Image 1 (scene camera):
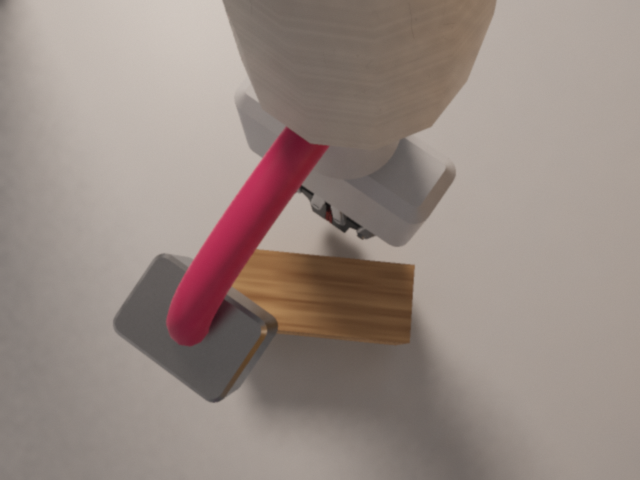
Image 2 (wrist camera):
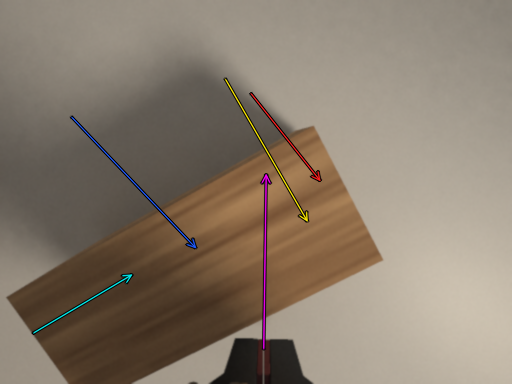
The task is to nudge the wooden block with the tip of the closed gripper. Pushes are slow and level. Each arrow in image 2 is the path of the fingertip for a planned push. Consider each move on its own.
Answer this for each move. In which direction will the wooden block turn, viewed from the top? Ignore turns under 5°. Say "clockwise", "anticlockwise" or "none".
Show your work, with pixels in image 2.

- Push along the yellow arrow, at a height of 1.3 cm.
Center of mass: (206, 247)
Path: (225, 79) to (307, 220)
Looking along the push, its line passes 3.6 cm left of the center of mass.
Pushing on the left turns it clockwise.
Answer: clockwise

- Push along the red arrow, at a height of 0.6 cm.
Center of mass: (206, 247)
Path: (251, 93) to (319, 180)
Looking along the push, its line passes 4.7 cm left of the center of mass.
Pushing on the left turns it clockwise.
Answer: clockwise
